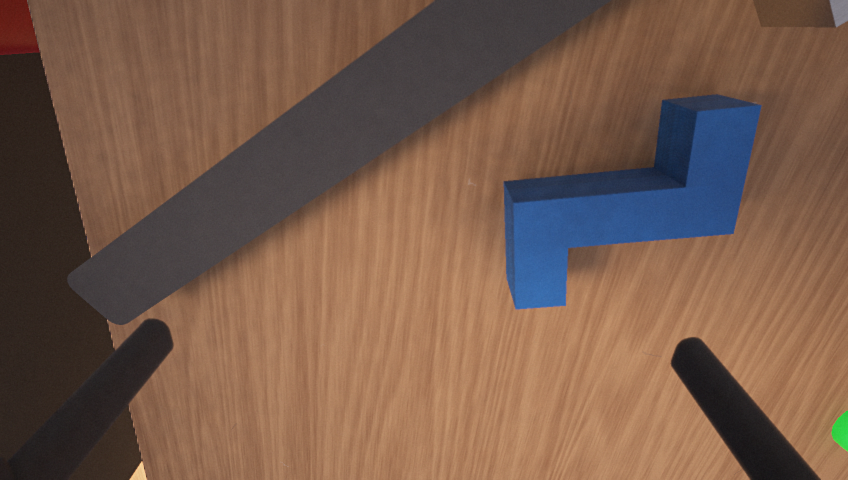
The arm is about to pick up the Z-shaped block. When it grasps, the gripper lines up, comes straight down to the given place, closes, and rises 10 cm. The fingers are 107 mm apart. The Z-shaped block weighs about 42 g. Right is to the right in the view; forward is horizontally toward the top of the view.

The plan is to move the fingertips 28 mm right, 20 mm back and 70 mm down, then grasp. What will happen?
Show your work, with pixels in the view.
Open fingertips: [358, 260] and [643, 270]
Their height above the table: 9 mm
Way in: clear.
The fingers overlap it by 13 mm from their tips.
Width at the pads: 17 mm
Once gripped, the pads press on it head-on.
Weight: about 42 g
Center of mass: [612, 206], 35 mm horizontally from the middle of where it's gripped
The pads can hold that.
Answer: It's held firmly, and lifts cleanly.
